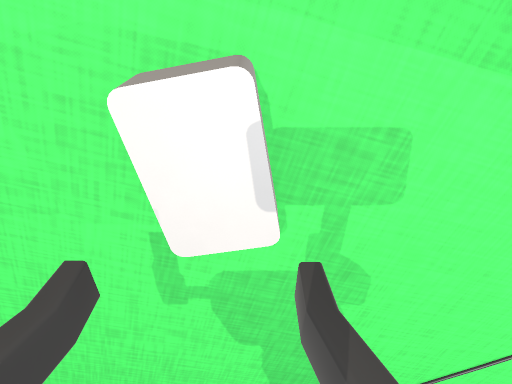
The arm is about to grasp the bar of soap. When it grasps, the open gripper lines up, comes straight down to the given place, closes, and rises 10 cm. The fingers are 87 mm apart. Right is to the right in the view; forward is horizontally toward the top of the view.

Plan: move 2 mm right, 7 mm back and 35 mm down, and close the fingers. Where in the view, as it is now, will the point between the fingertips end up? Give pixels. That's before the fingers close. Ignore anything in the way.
[210, 238]

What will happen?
It's held firmly, and lifts cleanly.

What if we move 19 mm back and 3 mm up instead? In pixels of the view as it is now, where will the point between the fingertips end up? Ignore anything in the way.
[199, 314]

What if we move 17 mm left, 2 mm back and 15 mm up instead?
[147, 313]

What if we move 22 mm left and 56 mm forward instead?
[110, 164]
